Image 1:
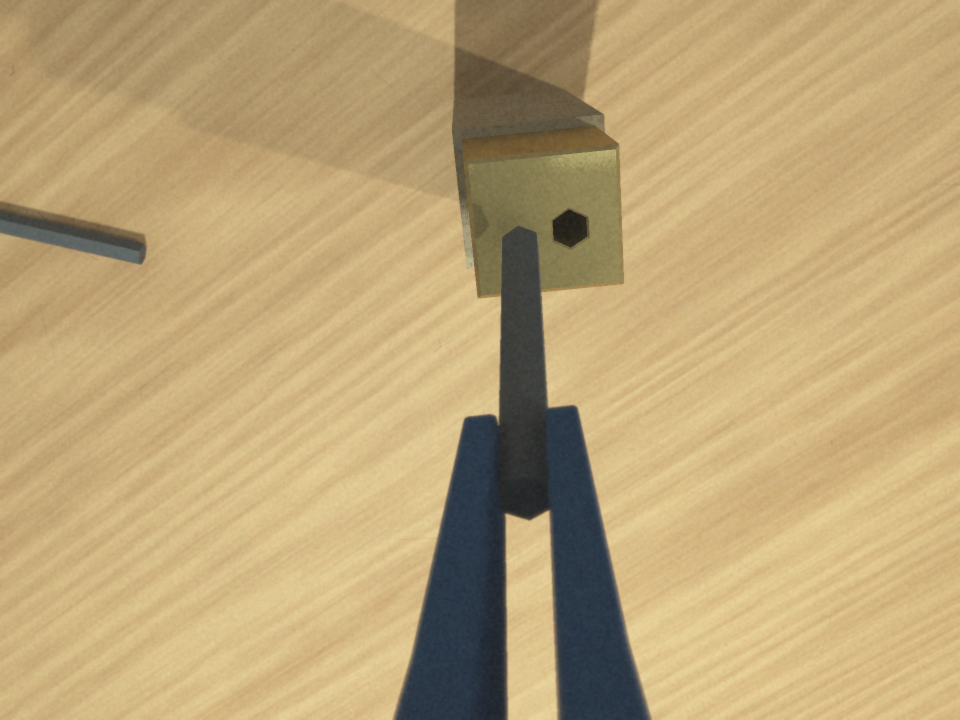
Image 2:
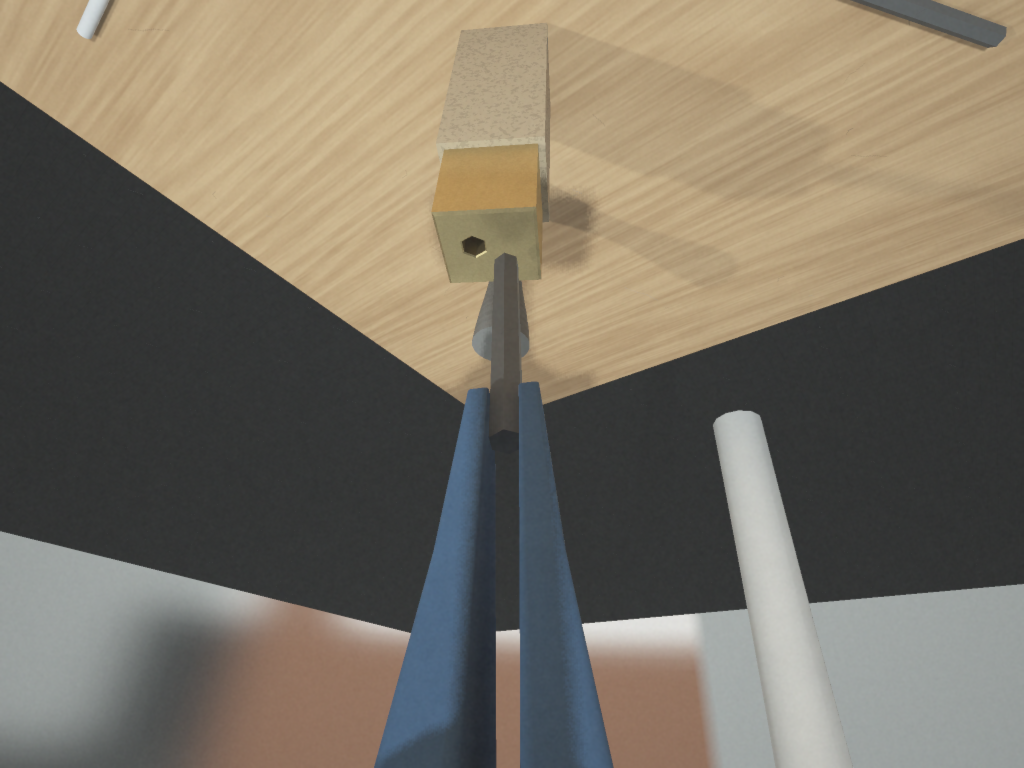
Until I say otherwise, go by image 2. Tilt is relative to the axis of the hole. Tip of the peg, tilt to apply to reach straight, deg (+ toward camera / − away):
13°

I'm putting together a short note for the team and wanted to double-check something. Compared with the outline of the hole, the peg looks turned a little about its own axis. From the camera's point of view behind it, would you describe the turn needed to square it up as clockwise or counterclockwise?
Clockwise

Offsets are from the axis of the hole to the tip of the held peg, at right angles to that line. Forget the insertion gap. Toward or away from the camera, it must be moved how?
Away from the camera

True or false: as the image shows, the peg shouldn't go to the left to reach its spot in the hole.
False

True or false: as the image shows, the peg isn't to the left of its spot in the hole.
True

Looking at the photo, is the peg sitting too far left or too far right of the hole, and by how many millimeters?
Too far right, 12 mm

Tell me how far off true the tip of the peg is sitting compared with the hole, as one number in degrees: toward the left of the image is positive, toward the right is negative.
2°

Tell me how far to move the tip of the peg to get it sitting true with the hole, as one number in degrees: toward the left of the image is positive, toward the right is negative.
-2°
